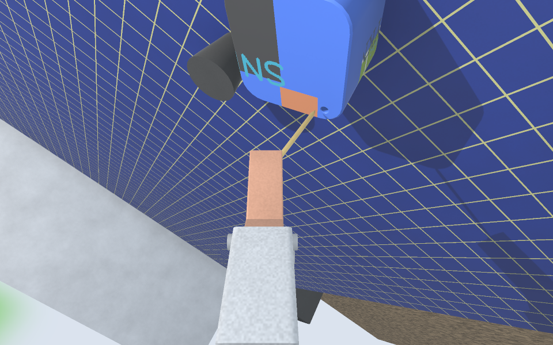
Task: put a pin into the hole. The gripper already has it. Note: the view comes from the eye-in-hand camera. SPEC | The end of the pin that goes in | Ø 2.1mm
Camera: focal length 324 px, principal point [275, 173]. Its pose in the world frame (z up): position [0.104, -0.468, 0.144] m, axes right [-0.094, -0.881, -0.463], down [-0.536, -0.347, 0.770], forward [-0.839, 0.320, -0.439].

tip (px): [315, 110]
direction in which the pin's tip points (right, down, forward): [0.49, -0.67, 0.56]
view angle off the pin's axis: 43 degrees
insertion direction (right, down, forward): [0.46, -0.77, 0.44]
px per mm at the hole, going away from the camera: 1.4
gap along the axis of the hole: 2 mm
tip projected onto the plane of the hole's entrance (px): [317, 107]
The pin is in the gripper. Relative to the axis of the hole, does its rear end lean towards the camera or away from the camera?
towards
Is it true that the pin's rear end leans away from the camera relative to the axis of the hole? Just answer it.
no
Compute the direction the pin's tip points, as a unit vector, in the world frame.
[-0.16, -0.02, -0.99]
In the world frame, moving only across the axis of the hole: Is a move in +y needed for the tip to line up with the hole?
no
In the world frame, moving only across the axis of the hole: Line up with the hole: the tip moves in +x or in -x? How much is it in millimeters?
0 mm
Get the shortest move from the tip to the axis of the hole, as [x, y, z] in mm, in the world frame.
[-0.4, -3.7, 0.0]
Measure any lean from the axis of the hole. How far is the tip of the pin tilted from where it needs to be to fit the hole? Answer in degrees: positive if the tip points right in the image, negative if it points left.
+4°
